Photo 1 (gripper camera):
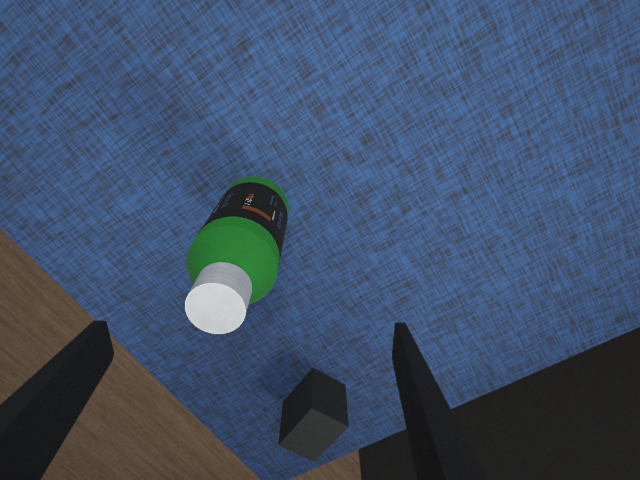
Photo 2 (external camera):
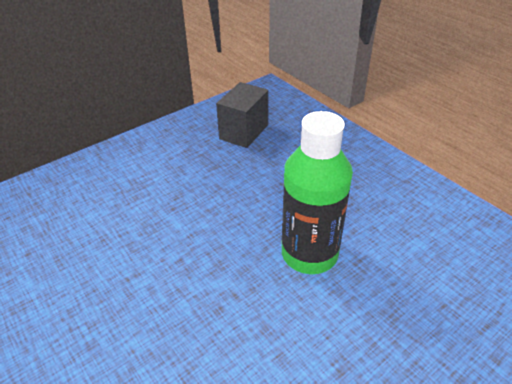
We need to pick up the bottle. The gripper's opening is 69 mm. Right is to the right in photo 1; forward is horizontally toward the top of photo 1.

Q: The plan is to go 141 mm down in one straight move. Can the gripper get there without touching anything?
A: Yes.
